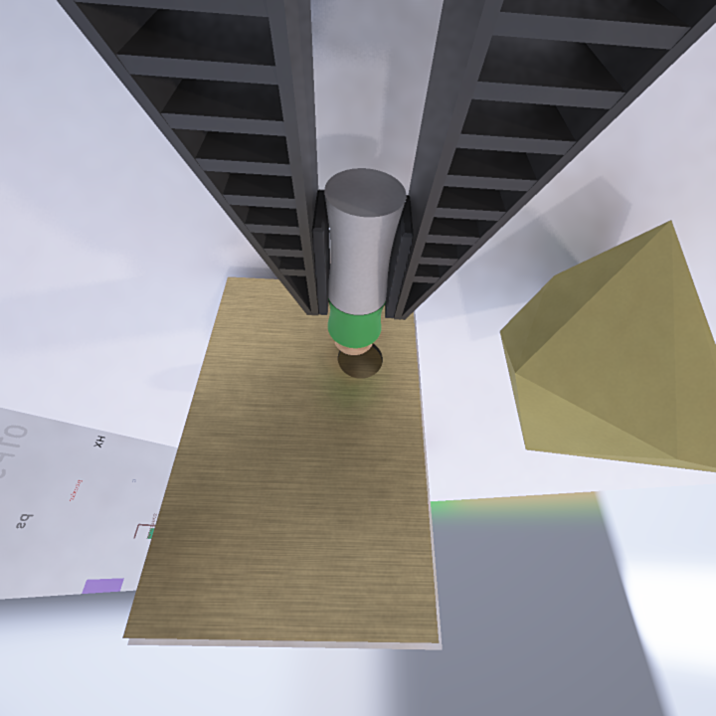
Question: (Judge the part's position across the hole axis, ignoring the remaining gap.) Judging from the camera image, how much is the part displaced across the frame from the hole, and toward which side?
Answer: 3 mm toward the left

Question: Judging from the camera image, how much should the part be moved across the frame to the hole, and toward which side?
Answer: 3 mm toward the right

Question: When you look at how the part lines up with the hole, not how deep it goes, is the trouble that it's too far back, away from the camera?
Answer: Yes

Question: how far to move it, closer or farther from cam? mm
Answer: closer, 5 mm

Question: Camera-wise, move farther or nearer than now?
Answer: Nearer
